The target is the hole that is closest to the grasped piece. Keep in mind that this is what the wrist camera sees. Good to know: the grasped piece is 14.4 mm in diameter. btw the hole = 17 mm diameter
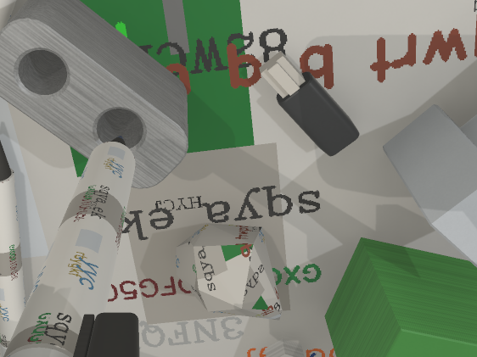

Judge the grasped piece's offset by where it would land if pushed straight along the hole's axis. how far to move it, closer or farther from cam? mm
farther, 1.0 mm
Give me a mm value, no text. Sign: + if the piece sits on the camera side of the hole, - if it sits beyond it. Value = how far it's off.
1.0
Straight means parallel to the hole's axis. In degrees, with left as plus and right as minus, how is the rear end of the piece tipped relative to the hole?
+2.1°
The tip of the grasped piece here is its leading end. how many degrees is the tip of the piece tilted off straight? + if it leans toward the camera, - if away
-10.1°
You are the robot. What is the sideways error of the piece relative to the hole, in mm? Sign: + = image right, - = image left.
+0.7 mm
